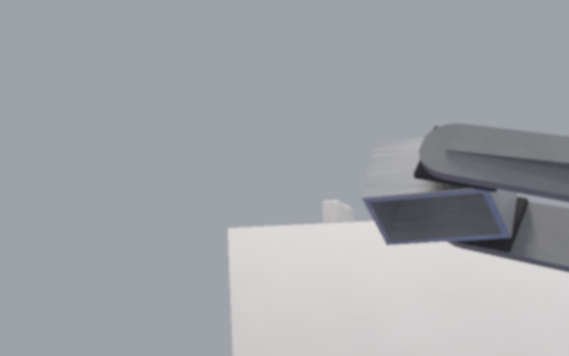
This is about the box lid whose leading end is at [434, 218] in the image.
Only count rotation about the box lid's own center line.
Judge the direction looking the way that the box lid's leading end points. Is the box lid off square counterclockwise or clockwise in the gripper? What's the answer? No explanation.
clockwise
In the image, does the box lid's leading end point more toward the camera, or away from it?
toward
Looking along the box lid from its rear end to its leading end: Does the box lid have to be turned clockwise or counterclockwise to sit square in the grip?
counterclockwise
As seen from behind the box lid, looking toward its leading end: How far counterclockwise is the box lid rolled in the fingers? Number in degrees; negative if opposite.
-9
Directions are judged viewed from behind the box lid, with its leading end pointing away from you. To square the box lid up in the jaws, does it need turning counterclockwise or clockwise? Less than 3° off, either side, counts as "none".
counterclockwise
